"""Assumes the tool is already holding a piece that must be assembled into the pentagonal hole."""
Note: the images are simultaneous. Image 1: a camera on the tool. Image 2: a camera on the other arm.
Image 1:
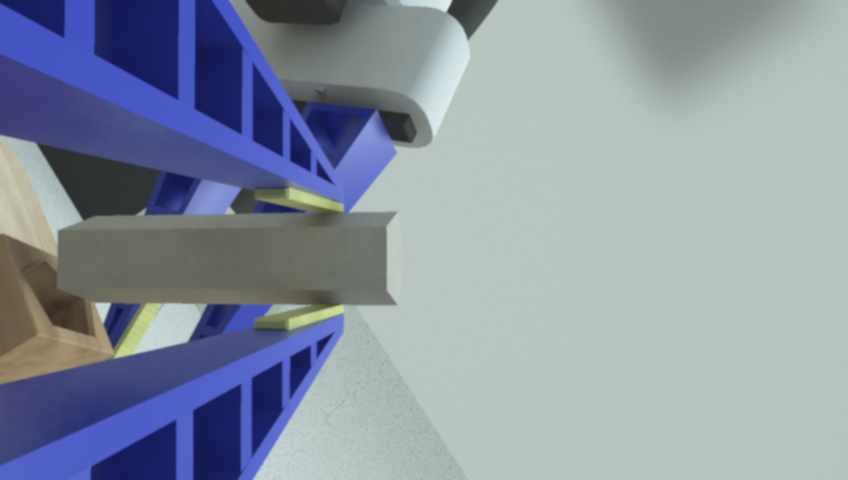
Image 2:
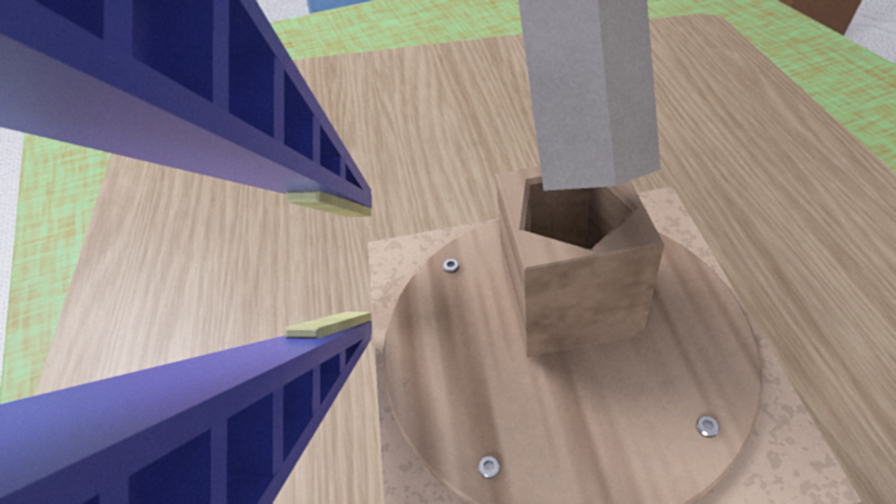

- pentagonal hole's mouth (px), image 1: (62, 296)
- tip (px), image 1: (85, 259)
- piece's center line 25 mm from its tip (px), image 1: (177, 259)
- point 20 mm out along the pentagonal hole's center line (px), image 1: (131, 254)
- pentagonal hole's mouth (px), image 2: (573, 205)
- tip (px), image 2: (596, 177)
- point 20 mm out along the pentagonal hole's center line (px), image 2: (578, 128)
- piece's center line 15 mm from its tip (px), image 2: (588, 98)
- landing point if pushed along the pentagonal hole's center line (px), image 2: (593, 214)
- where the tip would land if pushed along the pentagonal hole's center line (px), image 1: (49, 281)
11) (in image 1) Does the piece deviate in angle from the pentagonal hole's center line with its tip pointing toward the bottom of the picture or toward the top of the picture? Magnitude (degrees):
27 degrees up
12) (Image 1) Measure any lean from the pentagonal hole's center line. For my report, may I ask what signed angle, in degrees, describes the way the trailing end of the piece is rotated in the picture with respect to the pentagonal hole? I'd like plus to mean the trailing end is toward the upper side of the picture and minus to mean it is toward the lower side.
-27°
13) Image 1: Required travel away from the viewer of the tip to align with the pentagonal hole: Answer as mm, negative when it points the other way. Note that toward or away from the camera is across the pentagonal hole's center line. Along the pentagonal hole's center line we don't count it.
0.4
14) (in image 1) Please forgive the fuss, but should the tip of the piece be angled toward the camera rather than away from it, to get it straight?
Yes
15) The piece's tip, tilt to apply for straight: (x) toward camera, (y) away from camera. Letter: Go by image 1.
x
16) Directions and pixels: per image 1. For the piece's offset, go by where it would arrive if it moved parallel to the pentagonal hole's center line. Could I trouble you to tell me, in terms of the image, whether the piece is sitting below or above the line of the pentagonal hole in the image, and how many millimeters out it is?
Above, 4.8 mm
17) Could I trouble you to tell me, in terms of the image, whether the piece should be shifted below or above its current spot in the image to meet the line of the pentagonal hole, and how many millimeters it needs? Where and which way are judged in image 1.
Below, 4.8 mm
